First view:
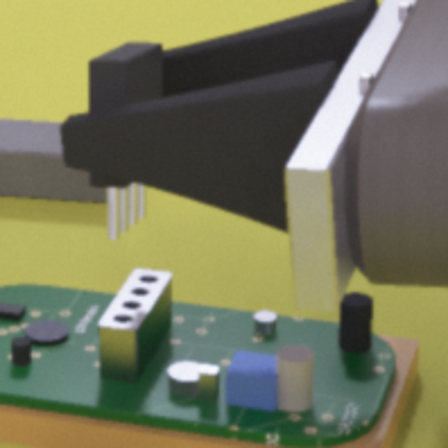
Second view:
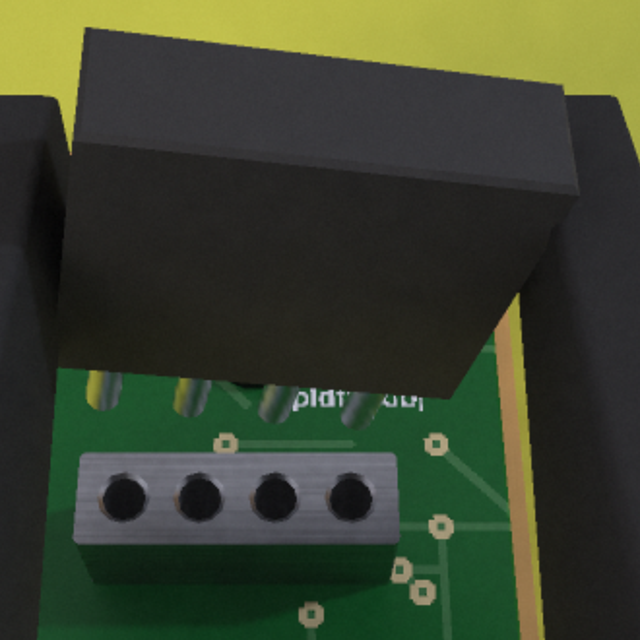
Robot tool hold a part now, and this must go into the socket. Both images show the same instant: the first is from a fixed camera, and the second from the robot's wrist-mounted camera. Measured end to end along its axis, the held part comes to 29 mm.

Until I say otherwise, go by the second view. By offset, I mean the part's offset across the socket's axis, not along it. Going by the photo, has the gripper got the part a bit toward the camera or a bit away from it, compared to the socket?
A bit away from the camera, 1.3 mm.
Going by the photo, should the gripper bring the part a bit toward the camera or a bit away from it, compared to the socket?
A bit toward the camera, 1.3 mm.
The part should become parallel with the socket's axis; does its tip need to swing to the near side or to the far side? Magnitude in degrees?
2 degrees to the far side
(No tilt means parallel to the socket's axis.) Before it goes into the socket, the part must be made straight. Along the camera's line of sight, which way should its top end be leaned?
Toward the camera
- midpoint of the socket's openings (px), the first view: [136, 298]
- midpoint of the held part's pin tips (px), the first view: [127, 227]
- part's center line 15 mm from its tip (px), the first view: [127, 136]
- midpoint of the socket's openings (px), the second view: [237, 497]
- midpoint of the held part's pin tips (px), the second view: [231, 405]
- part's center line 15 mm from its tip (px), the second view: [275, 275]
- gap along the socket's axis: 1.25 cm
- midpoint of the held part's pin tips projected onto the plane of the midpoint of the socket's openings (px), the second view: [238, 478]
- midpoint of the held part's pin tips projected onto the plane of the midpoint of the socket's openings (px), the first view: [128, 297]
